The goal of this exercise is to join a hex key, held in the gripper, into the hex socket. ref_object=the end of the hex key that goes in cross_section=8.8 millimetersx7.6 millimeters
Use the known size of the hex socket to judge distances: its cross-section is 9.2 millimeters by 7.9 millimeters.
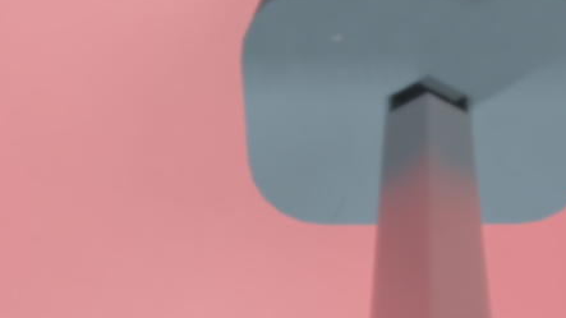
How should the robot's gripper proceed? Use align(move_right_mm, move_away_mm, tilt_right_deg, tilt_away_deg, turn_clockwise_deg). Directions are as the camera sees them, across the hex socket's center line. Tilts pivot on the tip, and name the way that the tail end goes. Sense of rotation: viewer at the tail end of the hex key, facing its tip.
align(0.1, 2.8, 0, 0, 0)
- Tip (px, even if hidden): [427, 135]
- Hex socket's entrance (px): [428, 119]
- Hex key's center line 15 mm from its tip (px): [428, 221]
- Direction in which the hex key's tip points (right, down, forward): [-0.01, -0.35, 0.94]
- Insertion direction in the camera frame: [0.00, -0.35, 0.94]
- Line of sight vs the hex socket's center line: 25.1°
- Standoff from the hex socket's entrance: 9.4 mm
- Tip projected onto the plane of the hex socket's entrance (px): [427, 93]
